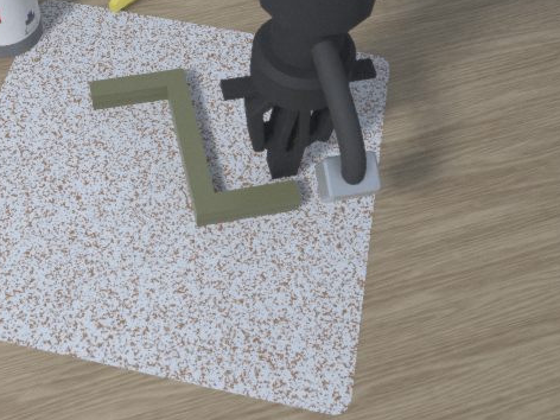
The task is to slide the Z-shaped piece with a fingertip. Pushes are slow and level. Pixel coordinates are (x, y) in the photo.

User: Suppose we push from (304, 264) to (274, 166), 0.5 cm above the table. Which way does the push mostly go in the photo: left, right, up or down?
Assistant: up

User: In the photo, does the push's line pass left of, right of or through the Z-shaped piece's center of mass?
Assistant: Right of it

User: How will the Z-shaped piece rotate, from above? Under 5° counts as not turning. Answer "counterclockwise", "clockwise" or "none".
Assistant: counterclockwise
